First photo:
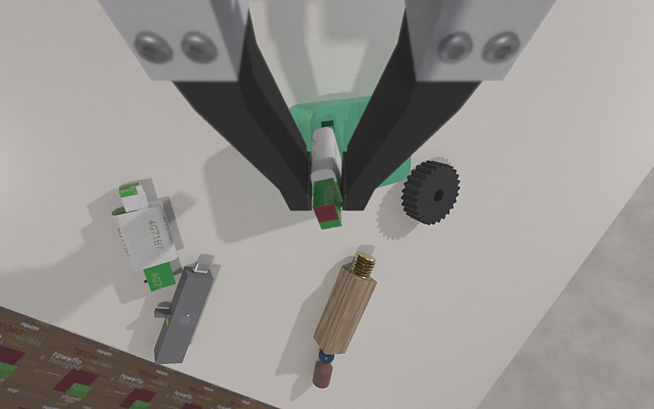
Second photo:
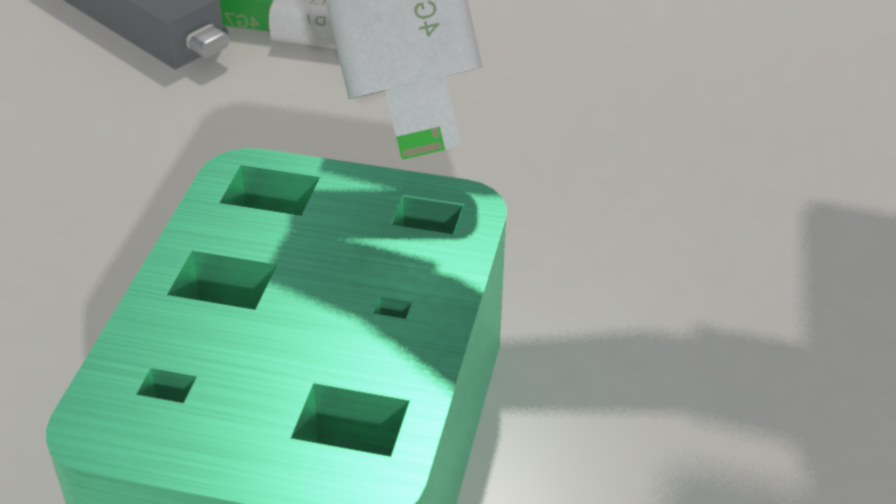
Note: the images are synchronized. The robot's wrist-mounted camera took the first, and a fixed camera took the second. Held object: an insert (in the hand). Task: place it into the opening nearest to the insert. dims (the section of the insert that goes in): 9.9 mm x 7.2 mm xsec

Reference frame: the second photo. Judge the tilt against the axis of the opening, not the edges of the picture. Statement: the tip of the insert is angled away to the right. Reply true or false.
true
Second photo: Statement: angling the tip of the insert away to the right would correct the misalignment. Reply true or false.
false
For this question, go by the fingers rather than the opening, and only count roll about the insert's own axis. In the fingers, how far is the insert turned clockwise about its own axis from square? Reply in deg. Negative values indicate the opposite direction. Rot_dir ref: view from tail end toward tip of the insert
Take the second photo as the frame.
-14.7
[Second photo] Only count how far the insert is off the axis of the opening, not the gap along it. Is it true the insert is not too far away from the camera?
No
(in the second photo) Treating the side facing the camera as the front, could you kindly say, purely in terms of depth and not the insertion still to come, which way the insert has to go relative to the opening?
Toward the front
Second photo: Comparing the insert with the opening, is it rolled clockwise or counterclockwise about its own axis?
Counterclockwise
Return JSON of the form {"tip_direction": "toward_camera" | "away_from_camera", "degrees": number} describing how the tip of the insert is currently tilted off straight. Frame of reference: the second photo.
{"tip_direction": "toward_camera", "degrees": 35.0}
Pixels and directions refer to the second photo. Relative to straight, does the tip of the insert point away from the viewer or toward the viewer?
toward
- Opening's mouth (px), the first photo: [328, 130]
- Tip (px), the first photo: [327, 135]
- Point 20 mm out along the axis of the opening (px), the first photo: [348, 135]
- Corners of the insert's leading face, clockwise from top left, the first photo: [318, 129], [331, 125], [336, 141], [323, 144]
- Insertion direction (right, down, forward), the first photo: [-0.50, -0.31, 0.81]
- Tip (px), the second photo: [431, 152]
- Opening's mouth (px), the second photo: [427, 214]
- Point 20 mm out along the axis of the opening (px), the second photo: [427, 115]
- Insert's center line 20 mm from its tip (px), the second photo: [403, 31]
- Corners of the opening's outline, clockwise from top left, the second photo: [403, 195], [463, 204], [453, 233], [391, 223]
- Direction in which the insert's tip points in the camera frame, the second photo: [0.22, 0.97, 0.12]
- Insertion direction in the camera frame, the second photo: [-0.01, 0.74, 0.67]
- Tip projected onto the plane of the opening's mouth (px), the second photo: [431, 193]
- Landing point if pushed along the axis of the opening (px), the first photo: [319, 133]
